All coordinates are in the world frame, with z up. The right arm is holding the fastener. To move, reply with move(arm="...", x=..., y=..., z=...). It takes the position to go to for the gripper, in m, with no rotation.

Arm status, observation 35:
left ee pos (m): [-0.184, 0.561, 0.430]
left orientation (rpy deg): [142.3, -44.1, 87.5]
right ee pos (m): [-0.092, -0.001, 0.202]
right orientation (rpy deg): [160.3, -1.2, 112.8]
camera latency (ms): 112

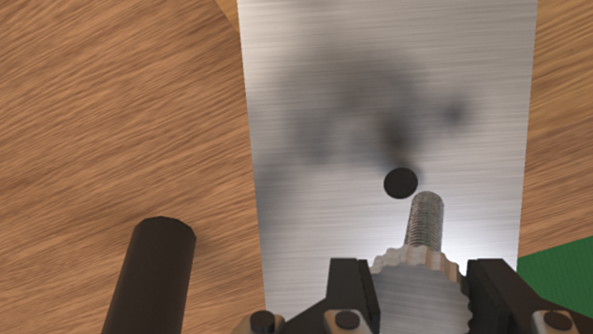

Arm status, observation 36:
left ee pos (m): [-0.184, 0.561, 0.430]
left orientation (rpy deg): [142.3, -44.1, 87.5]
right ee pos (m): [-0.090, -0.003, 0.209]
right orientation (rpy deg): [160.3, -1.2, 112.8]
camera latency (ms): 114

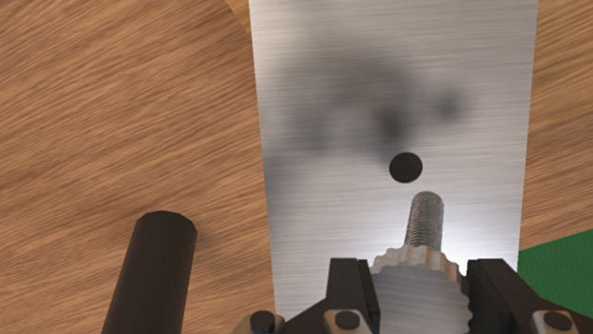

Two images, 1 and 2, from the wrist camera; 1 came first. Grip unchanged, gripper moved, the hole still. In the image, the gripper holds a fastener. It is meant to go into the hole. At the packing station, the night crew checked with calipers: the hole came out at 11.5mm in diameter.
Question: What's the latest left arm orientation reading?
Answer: [142.3, -44.1, 87.5]
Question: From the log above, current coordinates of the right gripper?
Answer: [-0.090, -0.003, 0.209]
